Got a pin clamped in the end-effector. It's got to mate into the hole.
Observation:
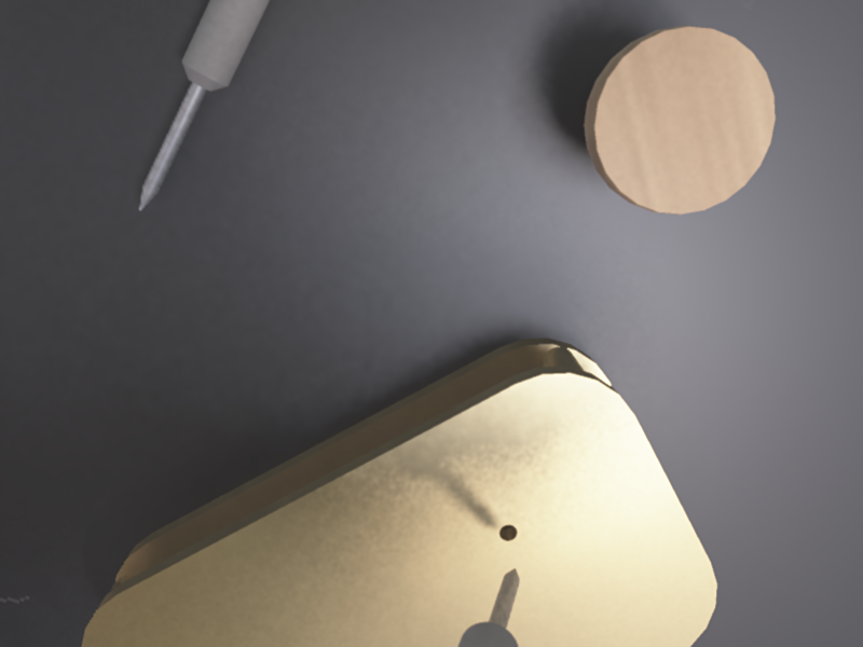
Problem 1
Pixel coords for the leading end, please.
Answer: (514, 569)
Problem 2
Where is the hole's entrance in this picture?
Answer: (508, 532)
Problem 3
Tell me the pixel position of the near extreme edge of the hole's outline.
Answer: (506, 524)
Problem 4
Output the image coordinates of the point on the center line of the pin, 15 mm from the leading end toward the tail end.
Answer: (498, 621)
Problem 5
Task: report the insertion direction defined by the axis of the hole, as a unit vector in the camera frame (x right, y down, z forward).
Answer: [-0.04, -0.27, 0.96]
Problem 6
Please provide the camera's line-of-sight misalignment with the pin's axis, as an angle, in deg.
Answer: 25 deg
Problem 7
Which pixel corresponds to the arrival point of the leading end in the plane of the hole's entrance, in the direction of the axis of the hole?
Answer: (508, 543)
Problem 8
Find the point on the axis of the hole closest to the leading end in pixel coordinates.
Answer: (514, 558)
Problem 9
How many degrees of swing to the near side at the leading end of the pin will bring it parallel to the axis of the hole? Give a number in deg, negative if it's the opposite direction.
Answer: 11
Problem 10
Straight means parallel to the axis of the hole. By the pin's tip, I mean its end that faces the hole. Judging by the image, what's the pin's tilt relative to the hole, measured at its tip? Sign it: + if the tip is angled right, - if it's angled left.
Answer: 13°
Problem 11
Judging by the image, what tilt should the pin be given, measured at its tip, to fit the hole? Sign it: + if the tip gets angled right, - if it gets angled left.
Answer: -13°
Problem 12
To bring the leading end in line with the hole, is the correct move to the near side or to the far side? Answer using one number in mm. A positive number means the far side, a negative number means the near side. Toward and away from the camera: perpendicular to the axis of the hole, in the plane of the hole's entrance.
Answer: -1.6
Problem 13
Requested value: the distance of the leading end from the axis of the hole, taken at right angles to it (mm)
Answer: 1.7 mm
